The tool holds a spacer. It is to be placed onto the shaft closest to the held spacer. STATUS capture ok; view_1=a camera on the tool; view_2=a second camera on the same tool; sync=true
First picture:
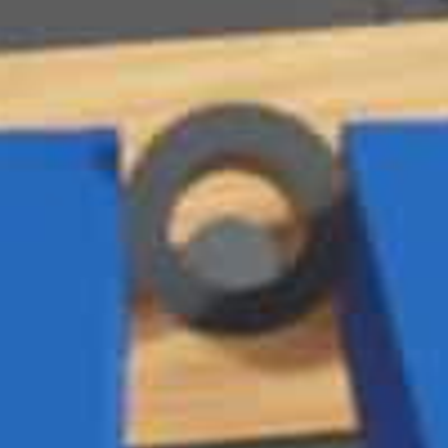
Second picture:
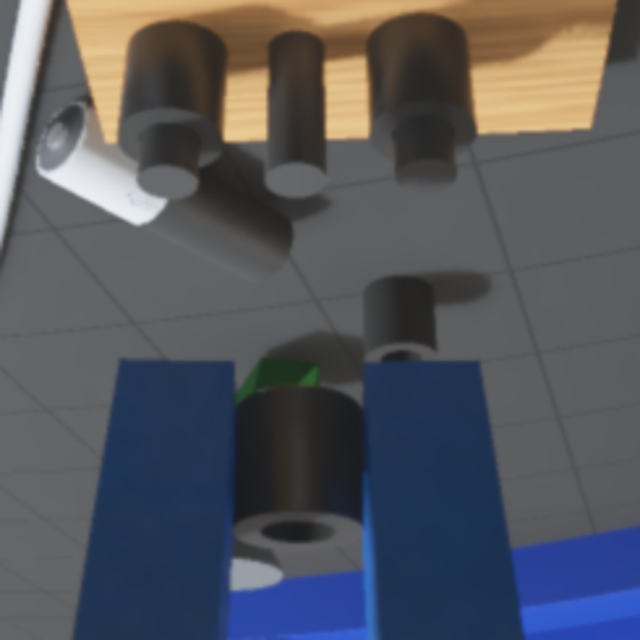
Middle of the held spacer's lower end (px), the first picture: (232, 234)
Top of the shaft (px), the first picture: (229, 264)
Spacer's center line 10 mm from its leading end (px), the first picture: (235, 225)
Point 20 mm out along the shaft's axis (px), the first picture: (234, 251)
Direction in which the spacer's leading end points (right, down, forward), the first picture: [-0.01, 0.10, 0.99]
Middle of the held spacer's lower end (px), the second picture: (299, 409)
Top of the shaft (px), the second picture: (296, 180)
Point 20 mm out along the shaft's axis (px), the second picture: (295, 310)
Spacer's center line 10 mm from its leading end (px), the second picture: (298, 484)
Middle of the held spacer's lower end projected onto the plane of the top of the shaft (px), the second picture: (299, 182)
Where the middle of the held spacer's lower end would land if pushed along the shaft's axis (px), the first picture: (223, 258)
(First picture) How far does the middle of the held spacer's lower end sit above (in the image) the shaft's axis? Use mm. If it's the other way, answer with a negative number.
+0.5
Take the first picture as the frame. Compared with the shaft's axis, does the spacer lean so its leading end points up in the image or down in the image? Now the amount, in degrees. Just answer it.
0 deg
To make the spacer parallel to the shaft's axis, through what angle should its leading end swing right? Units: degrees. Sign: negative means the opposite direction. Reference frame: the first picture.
0
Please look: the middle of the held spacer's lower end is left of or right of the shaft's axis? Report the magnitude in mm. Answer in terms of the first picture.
0.5 mm left
